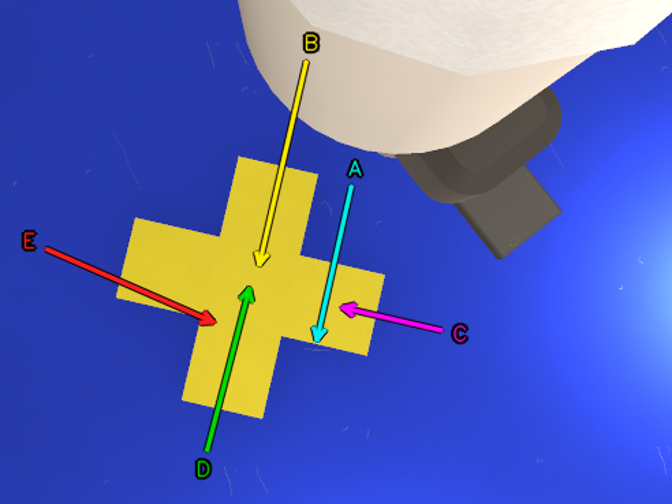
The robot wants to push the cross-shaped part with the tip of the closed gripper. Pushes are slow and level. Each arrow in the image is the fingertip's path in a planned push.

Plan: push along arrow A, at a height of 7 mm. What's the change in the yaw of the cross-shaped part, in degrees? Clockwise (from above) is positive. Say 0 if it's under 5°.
33
